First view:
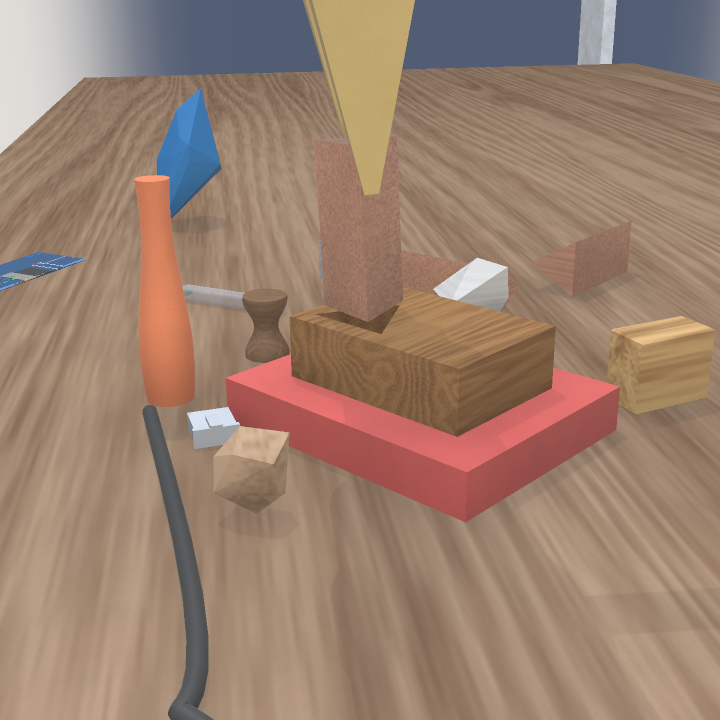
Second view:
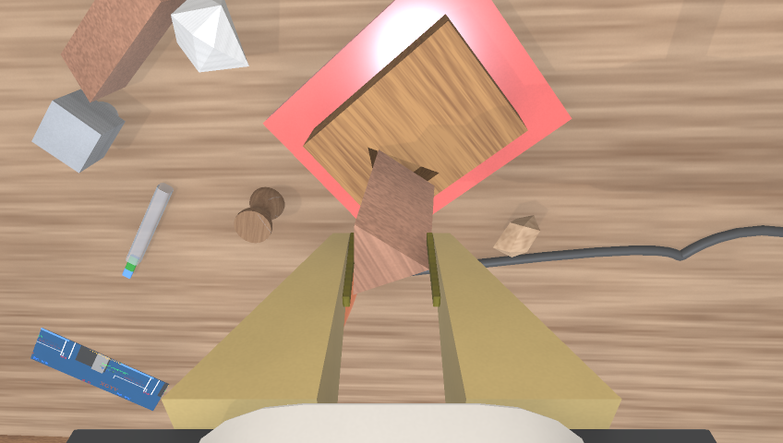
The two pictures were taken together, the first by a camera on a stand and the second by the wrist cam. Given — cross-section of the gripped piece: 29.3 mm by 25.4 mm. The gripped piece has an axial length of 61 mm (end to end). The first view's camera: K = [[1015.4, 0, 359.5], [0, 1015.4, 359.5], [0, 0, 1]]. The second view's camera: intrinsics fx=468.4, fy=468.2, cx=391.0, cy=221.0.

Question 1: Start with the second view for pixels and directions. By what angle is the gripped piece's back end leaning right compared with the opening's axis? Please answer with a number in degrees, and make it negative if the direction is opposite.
-2.4

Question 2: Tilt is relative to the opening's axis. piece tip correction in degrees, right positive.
-2.4

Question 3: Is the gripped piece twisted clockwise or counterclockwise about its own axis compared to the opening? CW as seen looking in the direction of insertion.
Clockwise

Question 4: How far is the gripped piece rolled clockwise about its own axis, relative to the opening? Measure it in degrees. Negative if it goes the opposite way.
+13.7

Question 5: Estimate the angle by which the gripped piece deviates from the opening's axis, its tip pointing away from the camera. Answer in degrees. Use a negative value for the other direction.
-2.2

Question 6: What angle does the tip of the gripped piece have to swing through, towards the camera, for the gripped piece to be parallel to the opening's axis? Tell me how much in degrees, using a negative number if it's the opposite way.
-2.2
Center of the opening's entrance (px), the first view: (365, 317)
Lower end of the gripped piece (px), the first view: (365, 308)
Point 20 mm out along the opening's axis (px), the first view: (364, 264)
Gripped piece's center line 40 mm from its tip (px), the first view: (359, 199)
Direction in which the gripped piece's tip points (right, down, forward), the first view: [0.05, 0.95, 0.32]
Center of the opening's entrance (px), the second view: (396, 178)
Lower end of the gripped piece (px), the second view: (396, 182)
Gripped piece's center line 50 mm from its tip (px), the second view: (382, 246)
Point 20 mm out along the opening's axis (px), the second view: (393, 199)
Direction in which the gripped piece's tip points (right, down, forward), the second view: [0.10, -0.52, 0.85]
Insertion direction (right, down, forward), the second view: [0.06, -0.50, 0.87]
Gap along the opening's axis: 0.0033 m
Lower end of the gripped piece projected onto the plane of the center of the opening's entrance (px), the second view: (396, 178)
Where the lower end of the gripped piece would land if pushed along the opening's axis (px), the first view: (365, 317)
